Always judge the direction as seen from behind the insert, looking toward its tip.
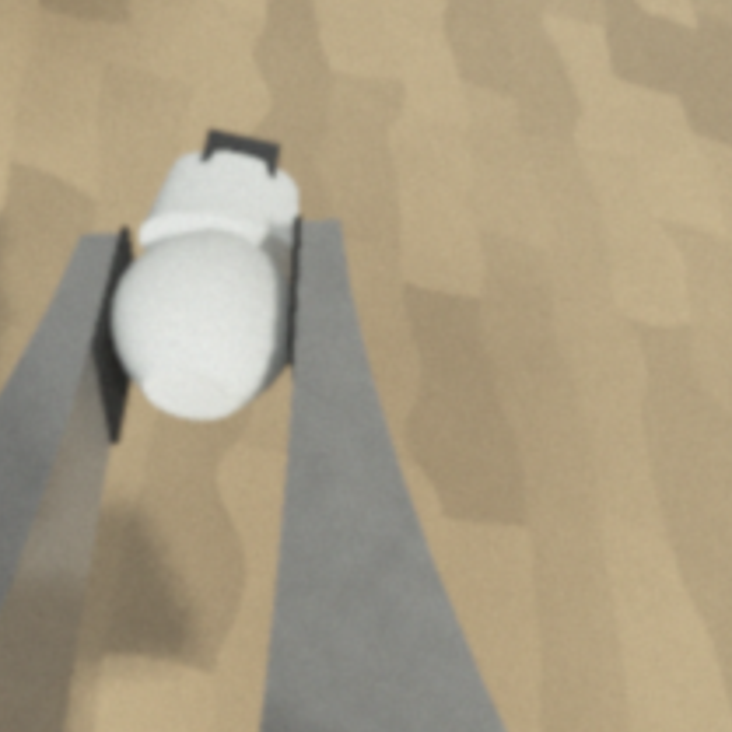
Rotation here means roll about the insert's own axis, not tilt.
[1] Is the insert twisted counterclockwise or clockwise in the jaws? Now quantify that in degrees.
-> clockwise, 17.6°
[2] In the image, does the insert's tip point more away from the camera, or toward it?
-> away
